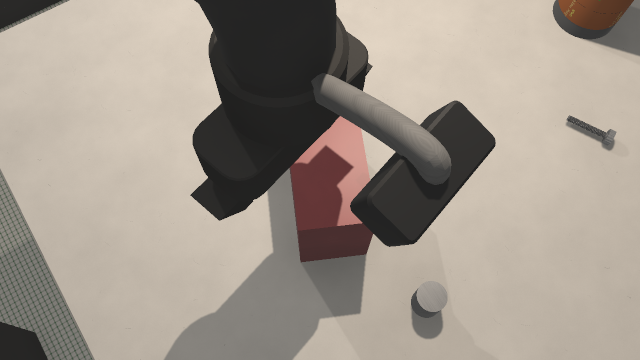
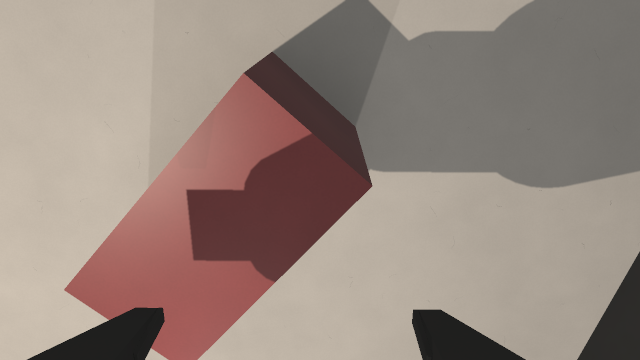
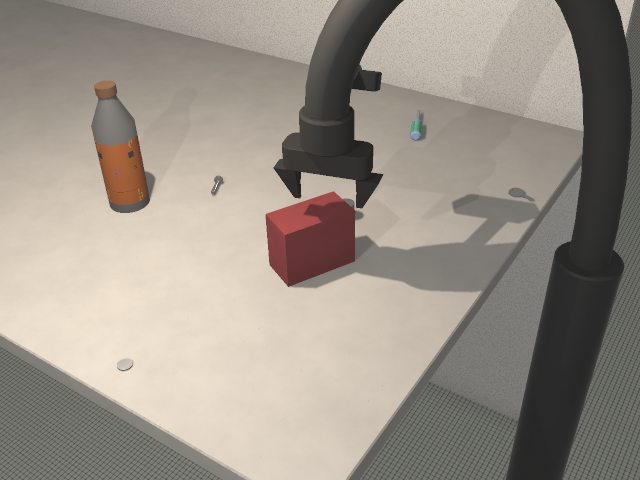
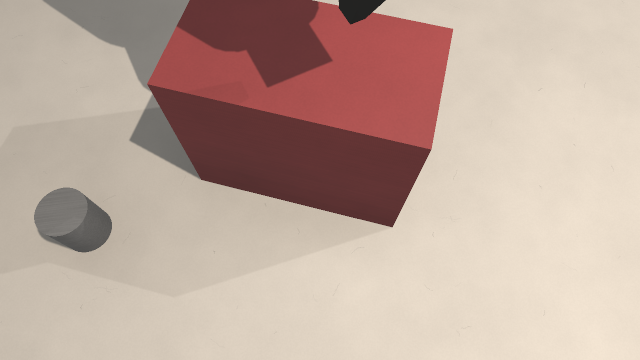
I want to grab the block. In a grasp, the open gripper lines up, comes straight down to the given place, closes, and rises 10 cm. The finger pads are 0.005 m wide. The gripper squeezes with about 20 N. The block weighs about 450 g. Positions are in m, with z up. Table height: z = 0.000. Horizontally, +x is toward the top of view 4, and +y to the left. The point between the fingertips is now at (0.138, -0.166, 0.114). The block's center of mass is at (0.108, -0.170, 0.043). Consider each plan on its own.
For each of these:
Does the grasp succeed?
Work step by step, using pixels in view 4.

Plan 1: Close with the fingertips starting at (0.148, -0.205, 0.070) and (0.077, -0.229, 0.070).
Open fingertips: (384, 8) and (458, 147)
Their height above the table: 0.070 m
Way in: clear.
The fingers overlap it by 0.017 m from their tips.
They meet a corner or a slope.
That's too steep for friction to hold.
Answer: No.

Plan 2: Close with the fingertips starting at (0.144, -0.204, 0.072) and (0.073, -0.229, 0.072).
Open fingertips: (384, 12) and (460, 154)
Their height above the table: 0.072 m
Way in: clear.
The fingers overlap it by 0.015 m from their tips.
They meet a corner or a slope.
That's too steep for friction to hold.
Answer: No.
